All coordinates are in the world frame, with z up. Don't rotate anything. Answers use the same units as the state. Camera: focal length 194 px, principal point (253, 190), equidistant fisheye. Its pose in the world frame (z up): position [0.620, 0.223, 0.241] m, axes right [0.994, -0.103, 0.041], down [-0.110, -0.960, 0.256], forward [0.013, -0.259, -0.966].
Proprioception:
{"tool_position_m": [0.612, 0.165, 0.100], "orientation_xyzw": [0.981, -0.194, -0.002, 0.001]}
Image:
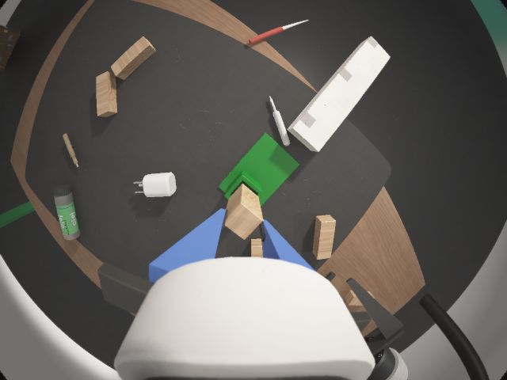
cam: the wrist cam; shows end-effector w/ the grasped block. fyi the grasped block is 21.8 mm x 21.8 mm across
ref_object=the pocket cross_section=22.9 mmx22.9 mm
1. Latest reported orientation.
[0.981, -0.194, -0.002, 0.001]
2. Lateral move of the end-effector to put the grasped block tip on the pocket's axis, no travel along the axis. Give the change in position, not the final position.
[0.000, 0.000, 0.000]
